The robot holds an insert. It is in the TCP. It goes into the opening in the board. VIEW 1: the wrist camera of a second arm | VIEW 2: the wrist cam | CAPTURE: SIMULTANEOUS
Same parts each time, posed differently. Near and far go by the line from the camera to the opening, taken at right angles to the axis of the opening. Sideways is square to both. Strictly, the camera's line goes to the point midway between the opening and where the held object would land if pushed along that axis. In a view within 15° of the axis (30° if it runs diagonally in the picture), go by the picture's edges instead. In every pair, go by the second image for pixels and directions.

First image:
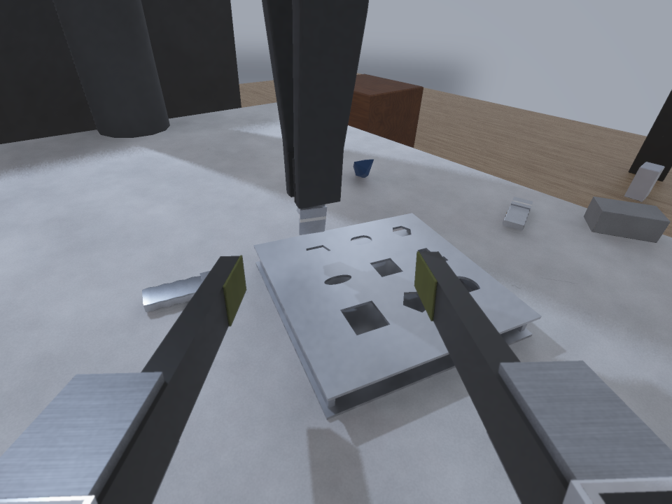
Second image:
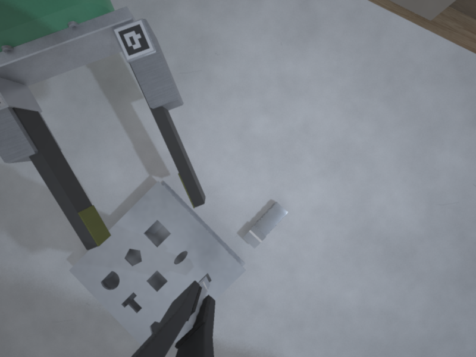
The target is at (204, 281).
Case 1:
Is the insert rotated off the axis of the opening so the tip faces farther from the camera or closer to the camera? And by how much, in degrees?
1 degree closer

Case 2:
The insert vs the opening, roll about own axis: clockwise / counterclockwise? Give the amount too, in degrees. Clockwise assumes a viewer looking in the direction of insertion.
1 degree clockwise

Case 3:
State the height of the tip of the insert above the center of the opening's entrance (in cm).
1.71

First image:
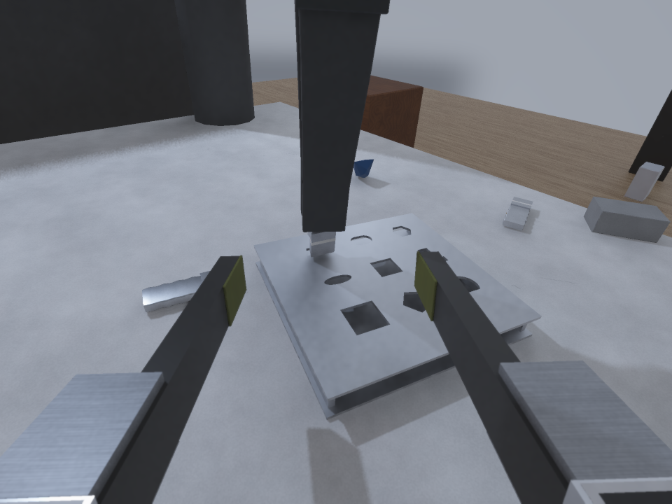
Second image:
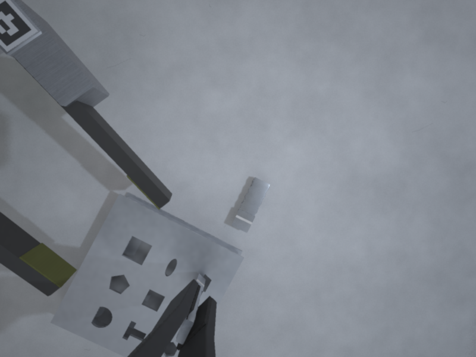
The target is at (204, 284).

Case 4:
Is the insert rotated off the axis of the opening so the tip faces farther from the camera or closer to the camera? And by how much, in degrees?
1 degree closer

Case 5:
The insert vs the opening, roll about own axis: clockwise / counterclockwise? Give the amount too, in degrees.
2 degrees counterclockwise

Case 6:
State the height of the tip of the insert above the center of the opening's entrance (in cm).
0.18

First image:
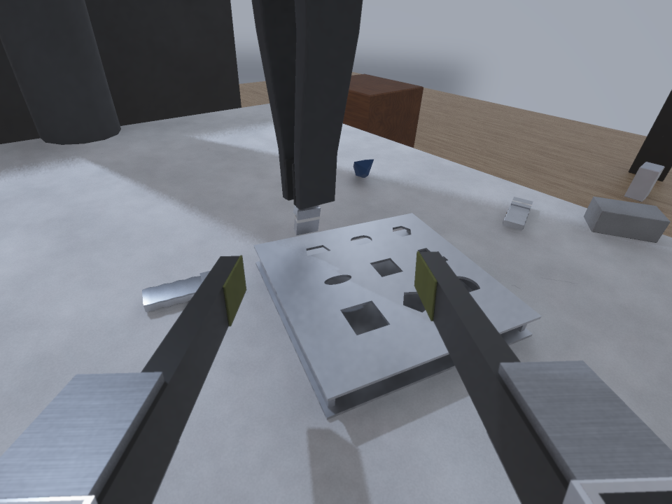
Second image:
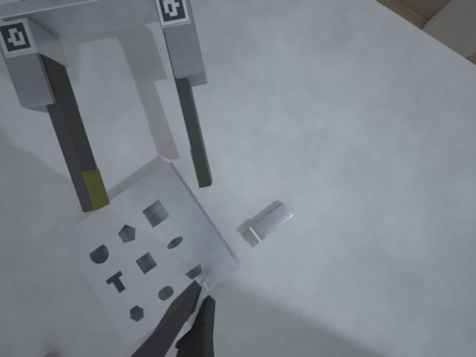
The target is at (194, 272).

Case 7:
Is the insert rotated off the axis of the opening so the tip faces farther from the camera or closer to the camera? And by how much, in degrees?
5 degrees closer

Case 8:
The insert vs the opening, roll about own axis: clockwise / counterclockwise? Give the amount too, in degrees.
9 degrees counterclockwise

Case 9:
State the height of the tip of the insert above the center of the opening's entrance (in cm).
0.84

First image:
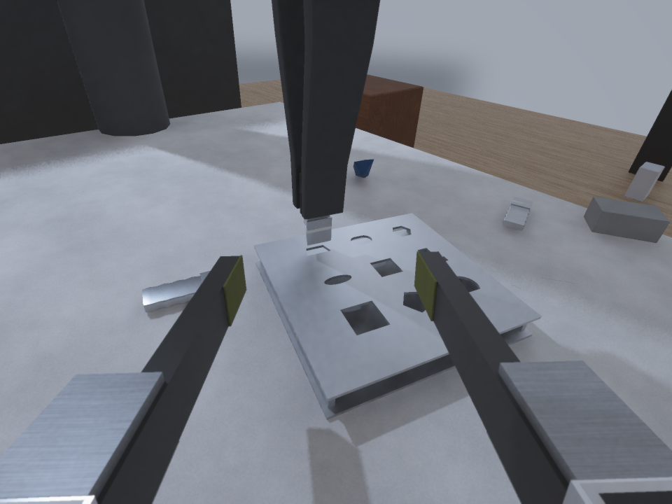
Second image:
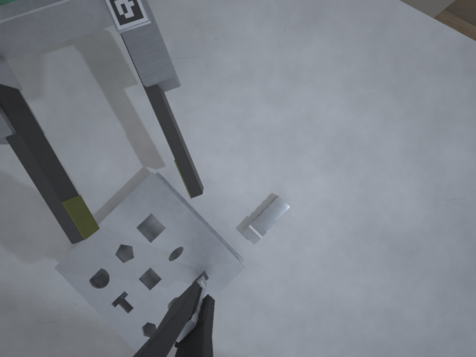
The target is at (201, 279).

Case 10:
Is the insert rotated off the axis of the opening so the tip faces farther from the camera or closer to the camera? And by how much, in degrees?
0 degrees

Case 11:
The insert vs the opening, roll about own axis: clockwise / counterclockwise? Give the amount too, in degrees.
0 degrees

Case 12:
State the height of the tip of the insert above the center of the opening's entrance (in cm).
0.69

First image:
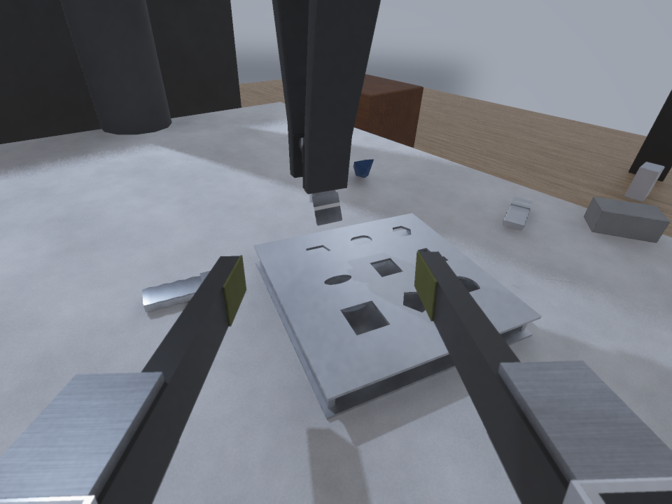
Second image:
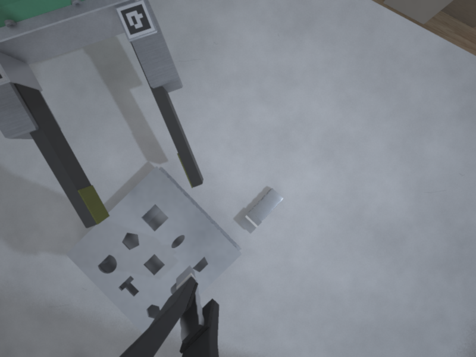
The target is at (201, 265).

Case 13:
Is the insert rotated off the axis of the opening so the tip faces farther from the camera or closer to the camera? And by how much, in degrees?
9 degrees closer

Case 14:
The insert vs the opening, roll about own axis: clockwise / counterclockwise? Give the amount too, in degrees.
0 degrees

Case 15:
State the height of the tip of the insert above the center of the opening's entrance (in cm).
2.24

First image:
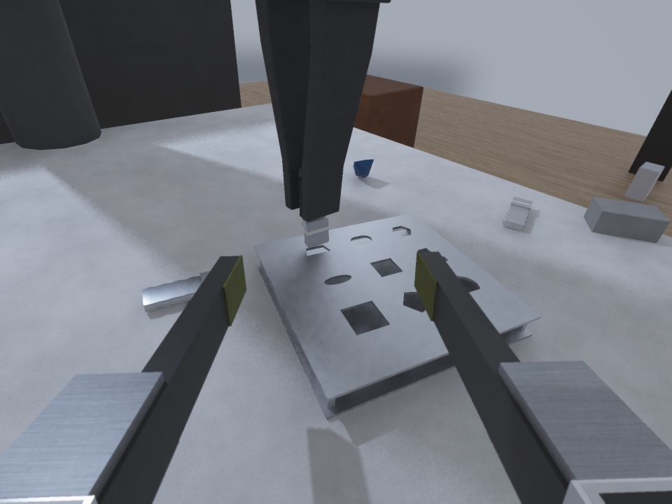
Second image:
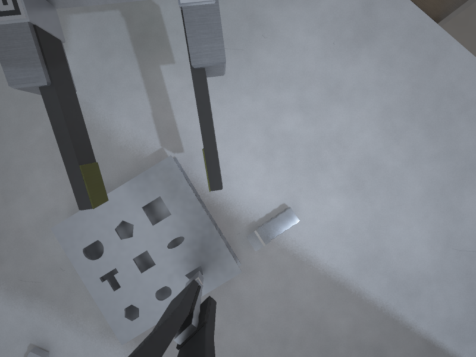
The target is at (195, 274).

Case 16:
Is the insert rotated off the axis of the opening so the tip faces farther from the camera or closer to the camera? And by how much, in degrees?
6 degrees closer

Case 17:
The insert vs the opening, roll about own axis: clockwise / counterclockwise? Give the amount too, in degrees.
13 degrees counterclockwise

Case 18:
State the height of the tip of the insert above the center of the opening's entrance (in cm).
0.30
